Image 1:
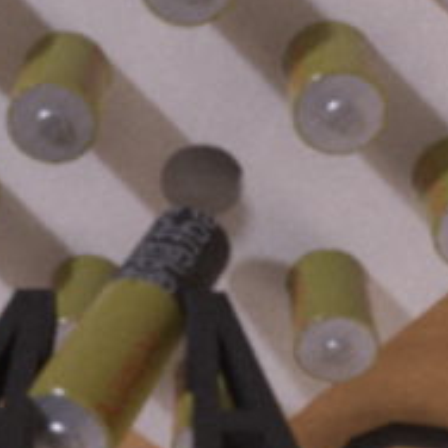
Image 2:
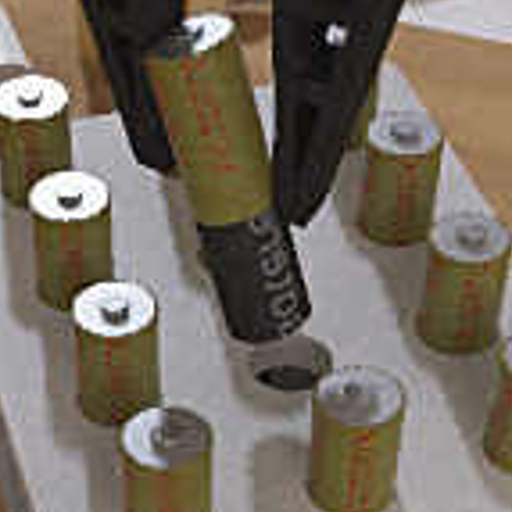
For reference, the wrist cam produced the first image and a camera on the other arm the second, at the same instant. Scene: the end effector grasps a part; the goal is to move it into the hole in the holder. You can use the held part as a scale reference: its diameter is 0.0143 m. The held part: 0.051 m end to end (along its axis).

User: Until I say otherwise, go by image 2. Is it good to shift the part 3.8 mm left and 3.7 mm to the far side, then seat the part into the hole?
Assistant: Not yet. That move goes the wrong way. Swing the part's tail end 16 degrees right and 9 degrees to the near side, pivoting on its leading end. Shift the part 3.8 mm right and 3.7 mm to the far side. Then push it straight in.
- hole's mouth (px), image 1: (202, 181)
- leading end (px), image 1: (191, 244)
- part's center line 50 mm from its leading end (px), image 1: (62, 436)
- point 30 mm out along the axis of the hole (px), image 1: (199, 278)
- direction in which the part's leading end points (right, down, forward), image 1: [0.37, -0.42, 0.83]
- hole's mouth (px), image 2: (290, 362)
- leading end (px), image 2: (270, 320)
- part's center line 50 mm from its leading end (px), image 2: (188, 36)
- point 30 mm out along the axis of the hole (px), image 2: (298, 221)
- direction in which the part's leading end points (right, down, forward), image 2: [0.29, 0.73, 0.62]
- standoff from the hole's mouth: 12.4 mm
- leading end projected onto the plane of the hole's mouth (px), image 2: (267, 375)
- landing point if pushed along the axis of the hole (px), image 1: (192, 206)
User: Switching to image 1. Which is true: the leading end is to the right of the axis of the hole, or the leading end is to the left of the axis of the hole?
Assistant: left
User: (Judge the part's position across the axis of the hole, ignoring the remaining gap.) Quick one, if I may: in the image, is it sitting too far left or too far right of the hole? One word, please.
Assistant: left
